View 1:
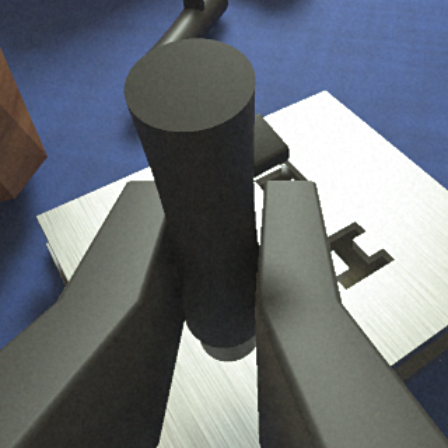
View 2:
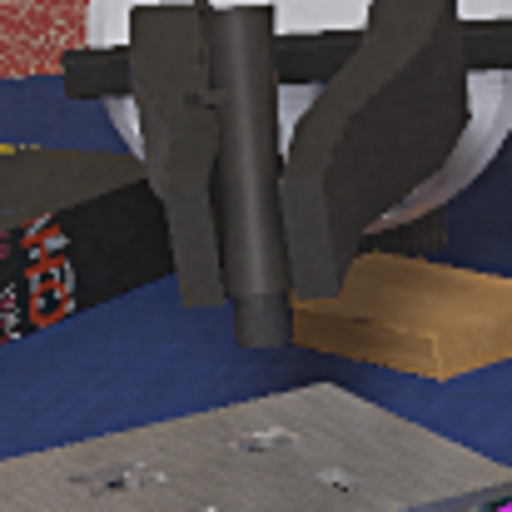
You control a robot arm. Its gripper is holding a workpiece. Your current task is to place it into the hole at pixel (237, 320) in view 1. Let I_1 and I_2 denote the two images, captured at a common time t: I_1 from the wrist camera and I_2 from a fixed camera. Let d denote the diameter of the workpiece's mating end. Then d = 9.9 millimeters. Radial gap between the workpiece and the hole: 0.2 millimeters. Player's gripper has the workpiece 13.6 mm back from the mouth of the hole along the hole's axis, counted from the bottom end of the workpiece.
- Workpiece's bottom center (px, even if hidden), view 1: [230, 331]
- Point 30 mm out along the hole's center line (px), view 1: [226, 207]
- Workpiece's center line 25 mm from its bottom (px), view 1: [217, 249]
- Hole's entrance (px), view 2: [265, 441]
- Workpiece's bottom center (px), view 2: [265, 343]
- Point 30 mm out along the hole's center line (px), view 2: [247, 266]
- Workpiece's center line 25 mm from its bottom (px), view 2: [252, 194]
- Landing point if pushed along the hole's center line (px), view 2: [273, 421]
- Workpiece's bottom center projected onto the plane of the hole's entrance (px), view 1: [235, 378]
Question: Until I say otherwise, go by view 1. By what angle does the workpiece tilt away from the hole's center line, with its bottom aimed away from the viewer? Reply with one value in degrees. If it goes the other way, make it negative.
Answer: +9
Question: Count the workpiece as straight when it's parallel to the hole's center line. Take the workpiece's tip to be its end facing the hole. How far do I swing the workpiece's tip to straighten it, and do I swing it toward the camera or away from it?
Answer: 9°, toward the camera
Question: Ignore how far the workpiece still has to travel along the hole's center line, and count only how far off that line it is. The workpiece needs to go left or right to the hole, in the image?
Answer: Right
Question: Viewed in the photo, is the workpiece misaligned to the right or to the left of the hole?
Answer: Left
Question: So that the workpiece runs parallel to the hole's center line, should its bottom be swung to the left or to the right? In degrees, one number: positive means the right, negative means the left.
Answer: -1
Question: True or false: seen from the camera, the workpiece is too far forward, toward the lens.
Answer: True
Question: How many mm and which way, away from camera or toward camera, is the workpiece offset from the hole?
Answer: 11.0 mm toward the camera.
